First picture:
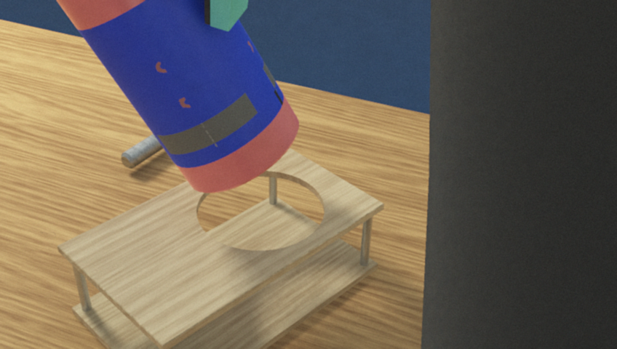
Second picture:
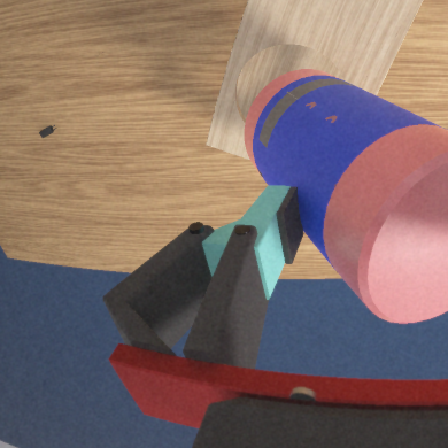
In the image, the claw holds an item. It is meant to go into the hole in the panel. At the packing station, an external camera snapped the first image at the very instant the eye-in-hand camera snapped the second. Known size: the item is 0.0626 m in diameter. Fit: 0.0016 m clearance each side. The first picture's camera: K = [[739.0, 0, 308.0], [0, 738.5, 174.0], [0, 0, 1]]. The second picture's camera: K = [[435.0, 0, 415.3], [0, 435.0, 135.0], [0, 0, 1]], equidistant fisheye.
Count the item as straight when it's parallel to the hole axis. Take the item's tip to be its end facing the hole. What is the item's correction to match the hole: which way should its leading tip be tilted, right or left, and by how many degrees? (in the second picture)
Right, 24 degrees
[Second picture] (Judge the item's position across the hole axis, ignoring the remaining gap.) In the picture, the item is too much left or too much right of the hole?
Too much right
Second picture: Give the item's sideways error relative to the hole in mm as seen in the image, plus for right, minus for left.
+9 mm
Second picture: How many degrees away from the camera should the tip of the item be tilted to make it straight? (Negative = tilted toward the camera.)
-16°
